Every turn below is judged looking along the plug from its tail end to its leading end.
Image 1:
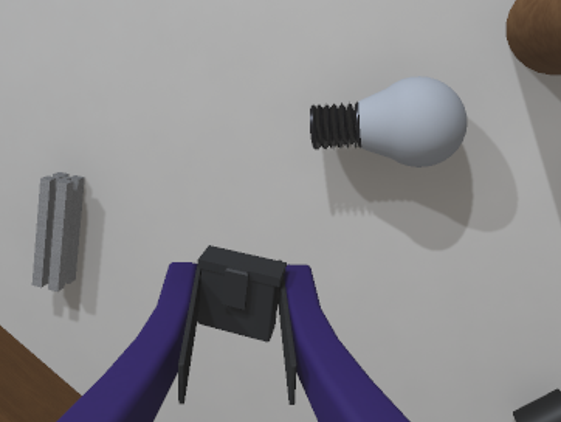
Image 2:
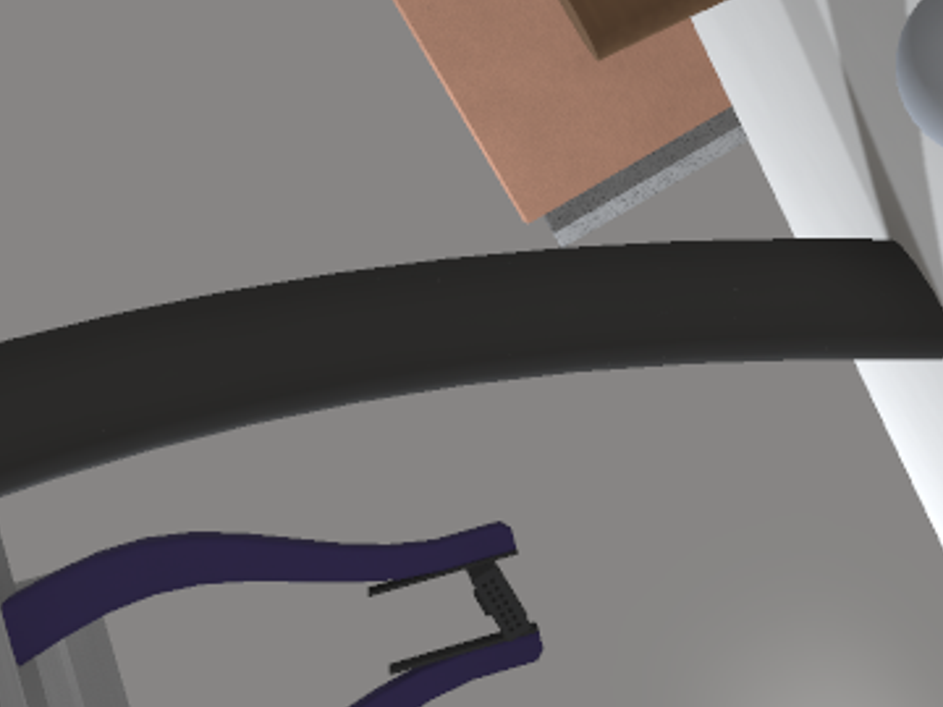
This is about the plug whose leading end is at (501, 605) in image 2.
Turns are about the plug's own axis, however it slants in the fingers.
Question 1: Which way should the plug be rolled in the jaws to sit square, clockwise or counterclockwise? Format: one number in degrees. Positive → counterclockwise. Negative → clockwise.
16
